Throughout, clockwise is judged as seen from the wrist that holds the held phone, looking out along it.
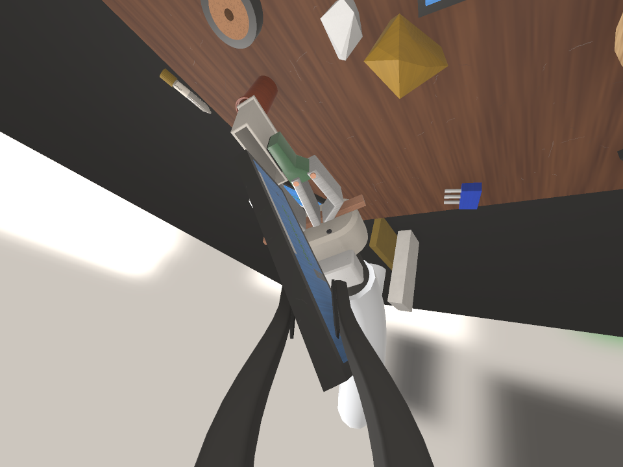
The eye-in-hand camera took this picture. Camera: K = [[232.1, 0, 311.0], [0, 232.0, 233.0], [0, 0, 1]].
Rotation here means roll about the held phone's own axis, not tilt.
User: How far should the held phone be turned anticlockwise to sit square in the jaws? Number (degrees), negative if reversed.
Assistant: -23
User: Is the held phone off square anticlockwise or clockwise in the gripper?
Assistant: anticlockwise
